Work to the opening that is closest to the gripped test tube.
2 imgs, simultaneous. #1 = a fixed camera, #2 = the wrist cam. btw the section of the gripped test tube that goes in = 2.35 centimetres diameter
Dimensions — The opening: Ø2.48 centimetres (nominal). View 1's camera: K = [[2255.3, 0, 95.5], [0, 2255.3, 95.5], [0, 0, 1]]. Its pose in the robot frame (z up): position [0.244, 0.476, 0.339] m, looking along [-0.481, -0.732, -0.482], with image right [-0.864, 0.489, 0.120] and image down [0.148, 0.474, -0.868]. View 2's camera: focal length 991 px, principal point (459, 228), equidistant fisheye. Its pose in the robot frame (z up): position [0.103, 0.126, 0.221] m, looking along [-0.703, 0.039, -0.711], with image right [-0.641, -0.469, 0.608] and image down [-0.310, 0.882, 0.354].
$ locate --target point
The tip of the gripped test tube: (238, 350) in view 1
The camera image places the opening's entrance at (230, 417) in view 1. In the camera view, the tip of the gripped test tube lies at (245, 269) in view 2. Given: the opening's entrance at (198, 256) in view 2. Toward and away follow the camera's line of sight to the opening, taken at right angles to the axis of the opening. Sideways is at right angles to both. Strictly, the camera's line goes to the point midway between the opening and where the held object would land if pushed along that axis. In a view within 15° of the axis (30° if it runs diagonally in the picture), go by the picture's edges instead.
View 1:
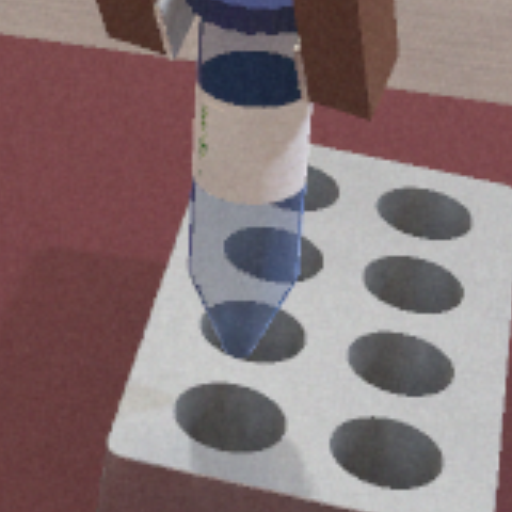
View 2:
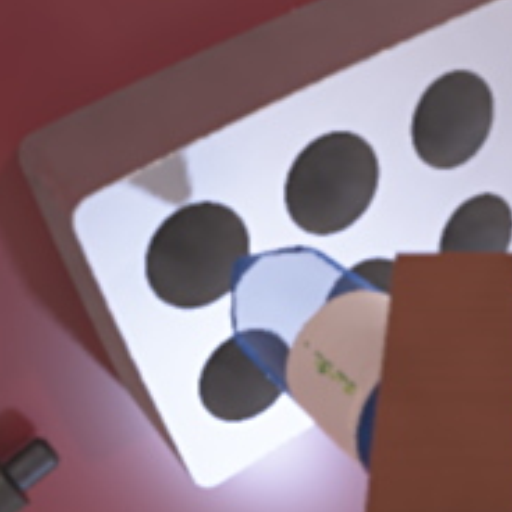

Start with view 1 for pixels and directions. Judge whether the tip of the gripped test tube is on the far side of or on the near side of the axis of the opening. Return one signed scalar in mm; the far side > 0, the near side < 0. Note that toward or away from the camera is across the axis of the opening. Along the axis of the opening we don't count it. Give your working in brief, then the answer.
View 1: tip at (238, 350), opening at (230, 417)
View 2: tip at (245, 269), opening at (198, 256)
Let g be the gap along the axis, d the offset away from view 1's camera, and s the offset to the right in view 1
s ≈ -1.0 mm
In view 1 it looks 14.4 mm out along the axis: 0.81 g + 0.59 d = 14.4
In view 2 it looks -4.5 mm across the axis (down is positive): -0.94 d + 0.33 s = -4.5
Solving: g = 14.5 mm, d = 4.4 mm
Answer: 4.4

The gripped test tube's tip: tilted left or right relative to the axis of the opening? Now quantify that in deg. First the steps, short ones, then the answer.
Tip at (238, 350)
50 mm back along its center line: (250, 152)
If it were straight, that would be at (274, 151)
The difference has a component of 23.7 px left
At about 4.89 px/mm, that's 23.7 / 4.89 = 4.8 mm
Its back end leans asin(4.8 / 50) = 6° that way, so its tip points right
Answer: 6 degrees right

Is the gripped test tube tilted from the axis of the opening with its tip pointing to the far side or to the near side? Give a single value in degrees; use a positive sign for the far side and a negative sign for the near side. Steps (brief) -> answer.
If it were straight, the gripped test tube would be seen about 55° from end-on
It's seen about 54° from end-on
Its back end leans 55 - 54 = 1° to the near side, so its tip points to the far side
Answer: 1
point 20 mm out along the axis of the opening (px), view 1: (244, 342)
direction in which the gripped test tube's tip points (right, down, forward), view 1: [-0.02, 0.87, 0.50]
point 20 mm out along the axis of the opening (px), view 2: (240, 295)
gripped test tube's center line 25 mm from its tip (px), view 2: (299, 314)
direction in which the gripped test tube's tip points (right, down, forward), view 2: [-0.56, -0.29, 0.77]
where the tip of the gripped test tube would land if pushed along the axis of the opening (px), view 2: (214, 242)
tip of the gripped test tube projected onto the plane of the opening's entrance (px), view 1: (228, 404)
